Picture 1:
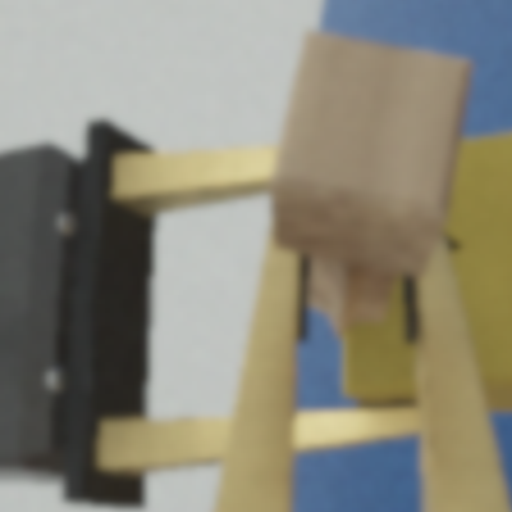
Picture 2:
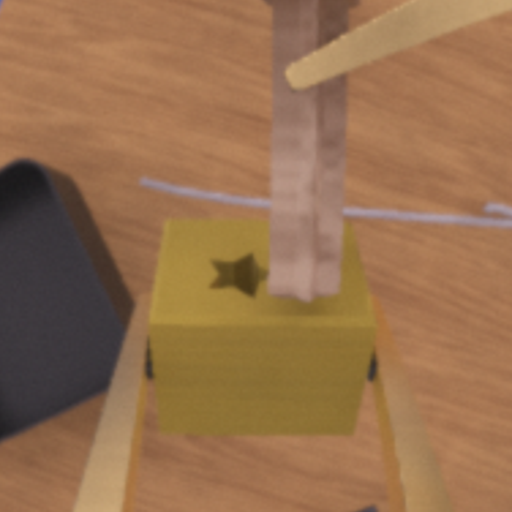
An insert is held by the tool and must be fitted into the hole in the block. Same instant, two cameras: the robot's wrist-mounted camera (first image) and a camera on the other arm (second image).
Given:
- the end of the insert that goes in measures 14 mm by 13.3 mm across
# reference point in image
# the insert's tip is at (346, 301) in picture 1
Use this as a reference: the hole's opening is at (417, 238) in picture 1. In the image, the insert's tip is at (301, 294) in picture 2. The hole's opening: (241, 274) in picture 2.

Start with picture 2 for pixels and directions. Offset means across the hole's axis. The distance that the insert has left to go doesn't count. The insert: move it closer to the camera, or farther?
Farther

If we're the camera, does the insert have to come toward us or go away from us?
away from us

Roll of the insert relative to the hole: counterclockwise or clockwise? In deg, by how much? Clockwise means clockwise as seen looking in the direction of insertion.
12 degrees clockwise

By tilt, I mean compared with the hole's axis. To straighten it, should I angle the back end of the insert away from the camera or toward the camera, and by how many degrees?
Toward the camera, 22 degrees

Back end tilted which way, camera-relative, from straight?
Away from the camera.

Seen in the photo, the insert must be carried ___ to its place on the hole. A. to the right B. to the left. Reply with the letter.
B

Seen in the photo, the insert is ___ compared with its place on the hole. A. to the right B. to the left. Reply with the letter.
A
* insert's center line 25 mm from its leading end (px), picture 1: (352, 263)
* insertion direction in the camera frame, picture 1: [0.39, 0.31, 0.87]
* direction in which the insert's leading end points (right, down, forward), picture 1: [0.02, 0.34, 0.94]
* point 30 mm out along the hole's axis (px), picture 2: (243, 148)
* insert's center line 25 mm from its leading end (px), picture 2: (305, 166)
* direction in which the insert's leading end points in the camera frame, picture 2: [0.00, 0.96, 0.29]
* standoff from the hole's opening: 5 mm
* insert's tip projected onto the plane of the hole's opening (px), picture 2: (299, 311)
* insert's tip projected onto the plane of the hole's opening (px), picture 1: (354, 307)

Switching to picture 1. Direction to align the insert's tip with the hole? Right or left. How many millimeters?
12 mm right

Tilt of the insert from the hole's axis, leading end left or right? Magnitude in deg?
22 degrees left
